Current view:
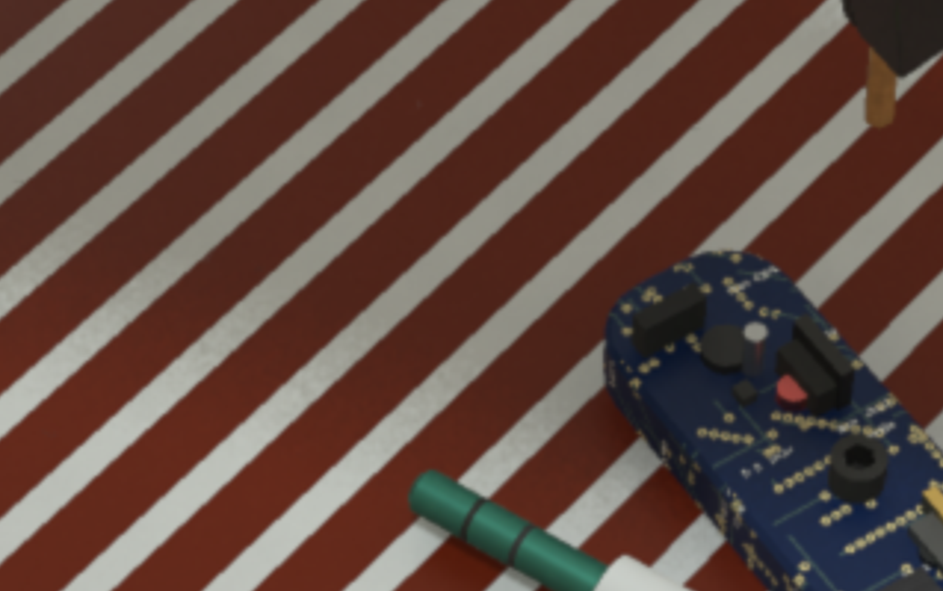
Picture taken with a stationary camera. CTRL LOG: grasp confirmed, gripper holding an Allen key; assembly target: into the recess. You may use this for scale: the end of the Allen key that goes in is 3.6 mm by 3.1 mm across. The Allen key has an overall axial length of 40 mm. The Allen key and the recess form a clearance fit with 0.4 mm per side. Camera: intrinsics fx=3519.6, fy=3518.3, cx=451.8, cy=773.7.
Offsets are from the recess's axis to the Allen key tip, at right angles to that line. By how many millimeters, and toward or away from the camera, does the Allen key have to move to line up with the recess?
2 mm toward the camera.
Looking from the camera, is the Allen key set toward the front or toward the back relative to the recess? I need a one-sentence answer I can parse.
It is set toward the back.
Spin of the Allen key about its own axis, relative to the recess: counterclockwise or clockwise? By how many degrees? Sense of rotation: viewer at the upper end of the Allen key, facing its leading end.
Unclear from this view: probably between 8 degrees clockwise and 23 degrees counterclockwise. A closer look or another angle would help.
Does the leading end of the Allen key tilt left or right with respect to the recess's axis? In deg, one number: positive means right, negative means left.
1
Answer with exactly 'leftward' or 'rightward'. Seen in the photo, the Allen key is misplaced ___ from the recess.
leftward
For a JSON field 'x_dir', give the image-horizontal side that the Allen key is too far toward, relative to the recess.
left
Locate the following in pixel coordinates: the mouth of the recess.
(859, 457)
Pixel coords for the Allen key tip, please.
(878, 117)
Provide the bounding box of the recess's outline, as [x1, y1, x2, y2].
[843, 444, 874, 470]
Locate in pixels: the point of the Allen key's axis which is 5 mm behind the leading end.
(881, 88)
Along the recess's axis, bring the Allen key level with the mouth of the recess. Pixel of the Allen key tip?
(838, 442)
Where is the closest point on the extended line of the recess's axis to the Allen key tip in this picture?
(902, 132)
